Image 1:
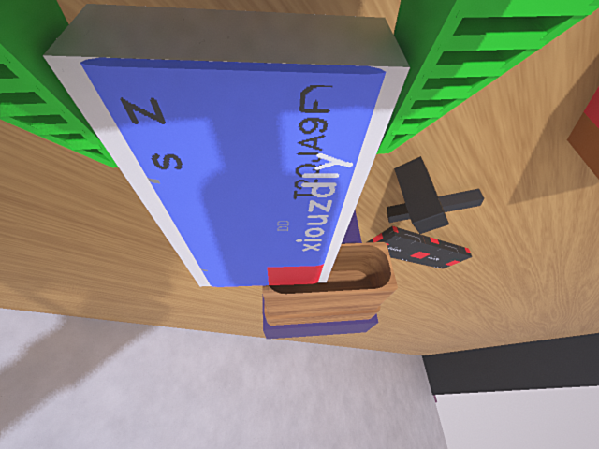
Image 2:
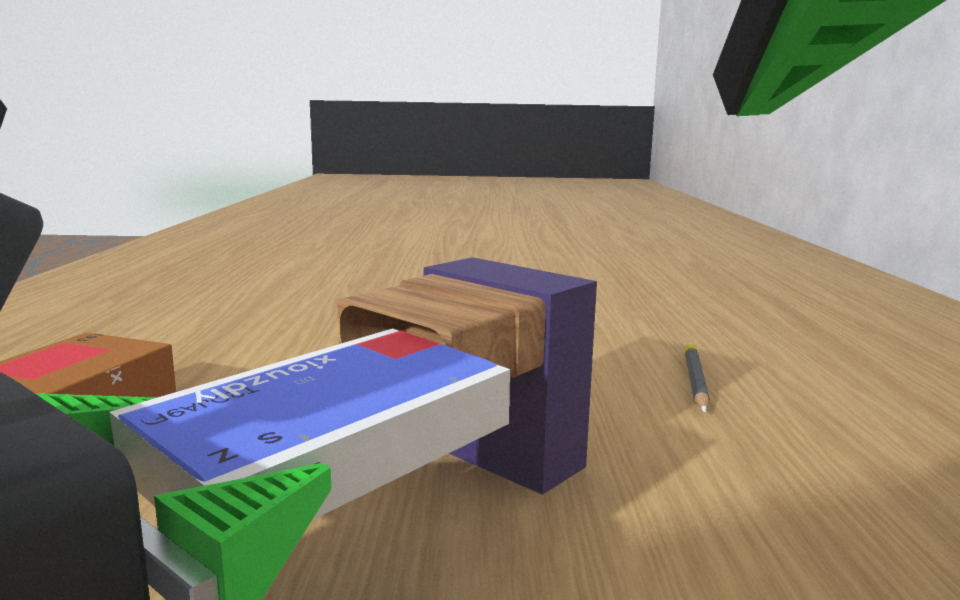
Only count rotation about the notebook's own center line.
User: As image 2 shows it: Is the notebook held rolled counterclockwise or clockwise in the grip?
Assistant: clockwise

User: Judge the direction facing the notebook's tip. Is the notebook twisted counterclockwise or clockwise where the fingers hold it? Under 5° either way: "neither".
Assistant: neither

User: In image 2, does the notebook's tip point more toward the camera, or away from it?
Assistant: away

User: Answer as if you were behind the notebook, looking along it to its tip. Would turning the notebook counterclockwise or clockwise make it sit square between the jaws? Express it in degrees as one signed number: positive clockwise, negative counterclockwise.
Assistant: -2.0

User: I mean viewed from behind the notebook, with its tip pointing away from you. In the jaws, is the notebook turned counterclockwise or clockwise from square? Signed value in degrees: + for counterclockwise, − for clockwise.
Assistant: -2.0
